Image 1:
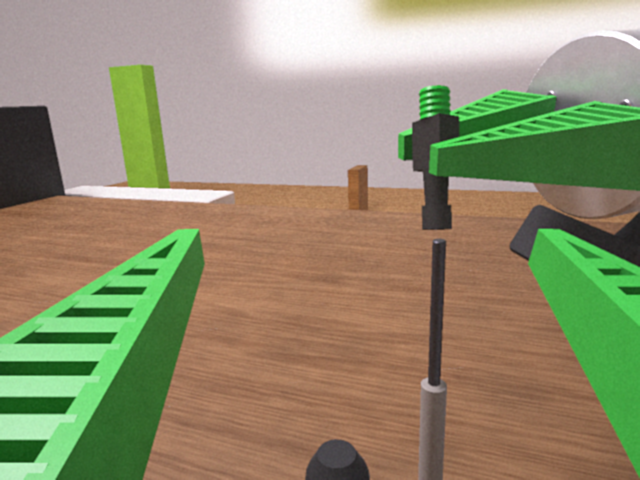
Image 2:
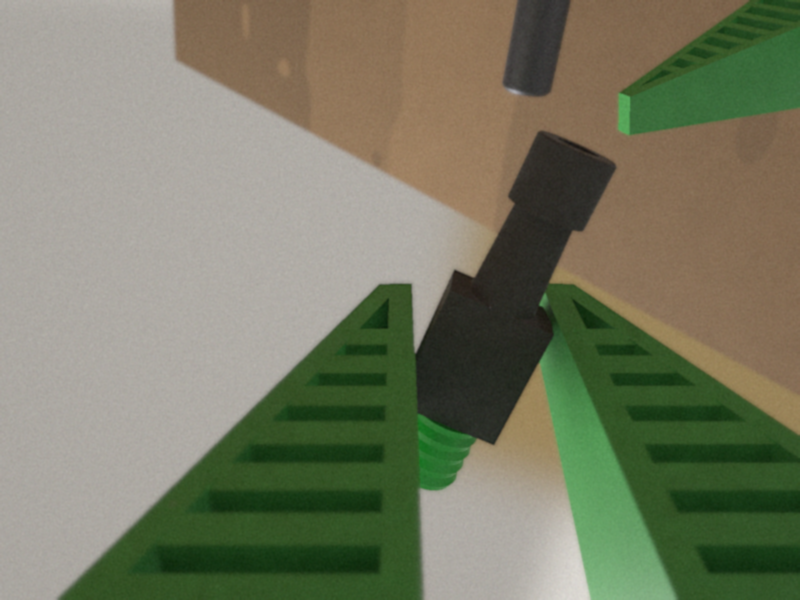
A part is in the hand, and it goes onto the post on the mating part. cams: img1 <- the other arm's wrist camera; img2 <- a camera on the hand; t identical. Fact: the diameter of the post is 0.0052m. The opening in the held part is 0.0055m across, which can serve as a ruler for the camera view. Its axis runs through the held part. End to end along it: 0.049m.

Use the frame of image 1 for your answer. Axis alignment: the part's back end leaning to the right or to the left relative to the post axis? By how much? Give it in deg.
left, 3.0°
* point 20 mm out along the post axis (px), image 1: [441, 188]
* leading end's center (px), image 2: [578, 147]
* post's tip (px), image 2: [525, 91]
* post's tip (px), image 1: [439, 240]
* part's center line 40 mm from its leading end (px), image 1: [434, 116]
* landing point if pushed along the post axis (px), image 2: [593, 85]
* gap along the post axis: 7.3 mm

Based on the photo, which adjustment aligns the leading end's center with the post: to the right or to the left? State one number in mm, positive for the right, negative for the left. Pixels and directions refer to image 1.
1.0

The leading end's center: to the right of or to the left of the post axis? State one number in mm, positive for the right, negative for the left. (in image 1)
-1.0
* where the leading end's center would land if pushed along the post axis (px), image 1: [436, 249]
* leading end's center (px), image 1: [436, 229]
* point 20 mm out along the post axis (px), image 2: [491, 261]

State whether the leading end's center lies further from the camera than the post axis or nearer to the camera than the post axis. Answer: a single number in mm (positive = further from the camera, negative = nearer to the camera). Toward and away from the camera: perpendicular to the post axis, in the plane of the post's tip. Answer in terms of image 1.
-11.3

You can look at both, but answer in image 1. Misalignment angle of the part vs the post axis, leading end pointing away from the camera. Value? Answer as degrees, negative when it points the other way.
-16.3
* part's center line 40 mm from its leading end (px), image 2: [444, 415]

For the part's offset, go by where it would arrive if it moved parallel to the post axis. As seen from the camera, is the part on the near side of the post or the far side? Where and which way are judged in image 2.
far
